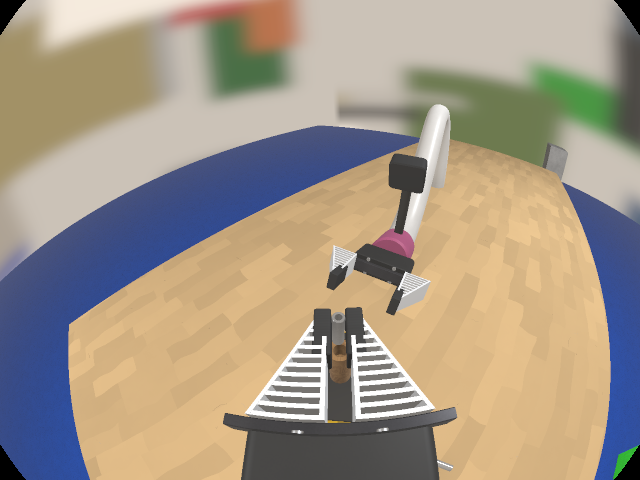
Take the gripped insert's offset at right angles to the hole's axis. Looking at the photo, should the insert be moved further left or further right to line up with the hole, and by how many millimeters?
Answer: Further right, 1 mm

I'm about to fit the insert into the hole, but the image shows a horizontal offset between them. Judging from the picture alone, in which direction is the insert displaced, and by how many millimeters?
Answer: Left, 1 mm.
